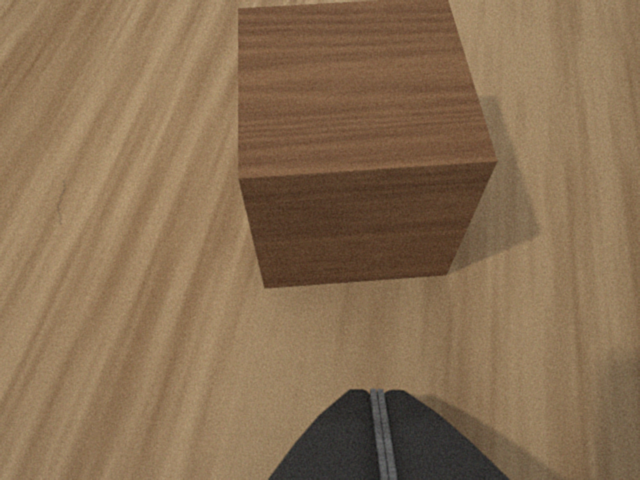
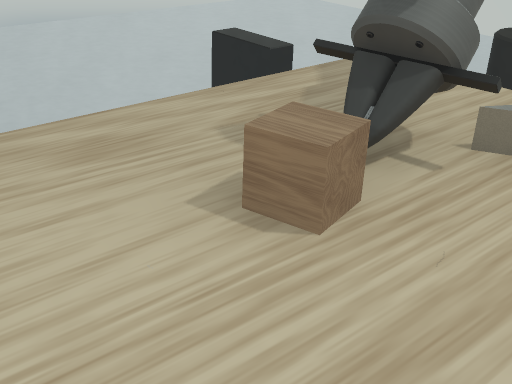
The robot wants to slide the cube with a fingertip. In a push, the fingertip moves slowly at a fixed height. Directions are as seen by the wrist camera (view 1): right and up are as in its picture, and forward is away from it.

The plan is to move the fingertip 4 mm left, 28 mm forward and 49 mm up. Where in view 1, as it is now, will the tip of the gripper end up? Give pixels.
(347, 181)

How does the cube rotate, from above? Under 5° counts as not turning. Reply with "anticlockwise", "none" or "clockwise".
none

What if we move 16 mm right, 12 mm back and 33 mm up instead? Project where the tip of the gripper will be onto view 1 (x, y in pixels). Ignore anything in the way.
(470, 242)

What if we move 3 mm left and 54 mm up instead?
(363, 142)
